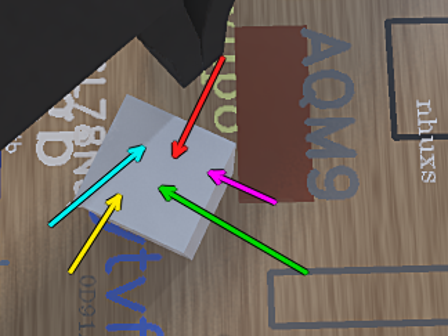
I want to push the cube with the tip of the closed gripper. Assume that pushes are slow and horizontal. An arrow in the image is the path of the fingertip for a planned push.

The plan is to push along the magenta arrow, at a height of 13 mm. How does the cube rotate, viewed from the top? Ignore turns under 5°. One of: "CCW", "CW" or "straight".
CCW
